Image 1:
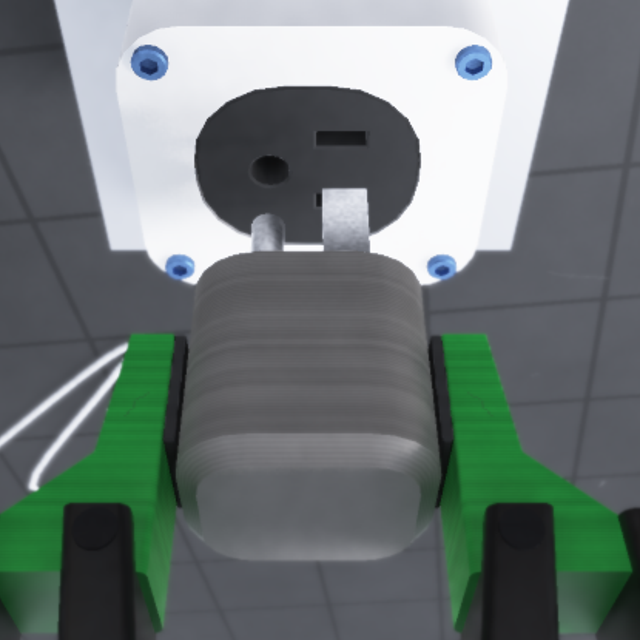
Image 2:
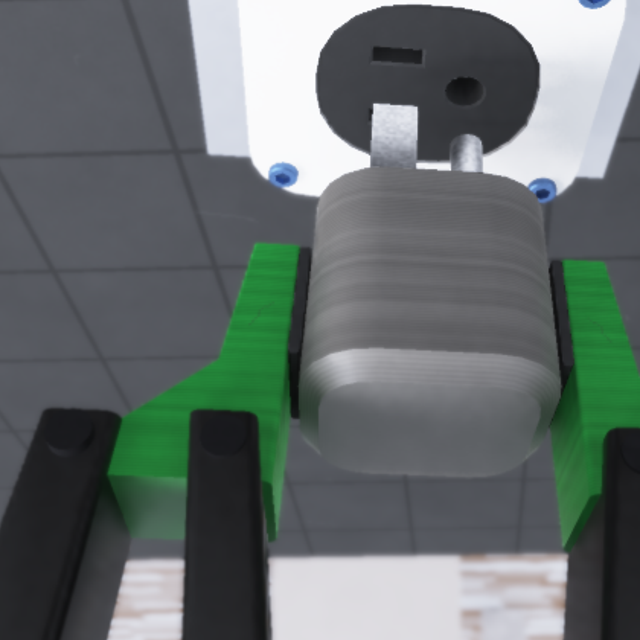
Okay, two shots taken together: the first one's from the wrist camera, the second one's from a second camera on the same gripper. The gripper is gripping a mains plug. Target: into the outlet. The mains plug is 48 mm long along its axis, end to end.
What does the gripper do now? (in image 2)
It's lined up and straight, so push it straight in.
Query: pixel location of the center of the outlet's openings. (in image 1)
[307, 172]
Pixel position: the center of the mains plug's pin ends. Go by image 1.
[308, 222]
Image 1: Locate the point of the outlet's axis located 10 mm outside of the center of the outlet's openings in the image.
[307, 216]
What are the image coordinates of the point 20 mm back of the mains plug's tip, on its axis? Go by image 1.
[308, 327]
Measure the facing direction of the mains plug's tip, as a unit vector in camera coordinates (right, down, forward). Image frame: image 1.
[0.00, -0.74, 0.67]
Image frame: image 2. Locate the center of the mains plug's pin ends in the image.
[426, 140]
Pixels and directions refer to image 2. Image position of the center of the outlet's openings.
[427, 90]
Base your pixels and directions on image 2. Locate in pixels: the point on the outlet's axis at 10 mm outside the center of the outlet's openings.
[427, 134]
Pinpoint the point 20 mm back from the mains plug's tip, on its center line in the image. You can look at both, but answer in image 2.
[426, 245]
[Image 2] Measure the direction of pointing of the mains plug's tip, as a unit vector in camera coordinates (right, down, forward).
[0.00, -0.74, 0.67]
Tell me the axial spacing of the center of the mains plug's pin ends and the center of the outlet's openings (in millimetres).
11.3
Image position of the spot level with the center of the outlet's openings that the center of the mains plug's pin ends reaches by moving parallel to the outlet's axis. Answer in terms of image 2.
[426, 90]
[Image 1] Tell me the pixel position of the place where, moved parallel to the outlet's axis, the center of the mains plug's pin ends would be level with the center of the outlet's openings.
[308, 172]
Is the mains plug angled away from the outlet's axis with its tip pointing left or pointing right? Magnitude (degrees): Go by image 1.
0 degrees
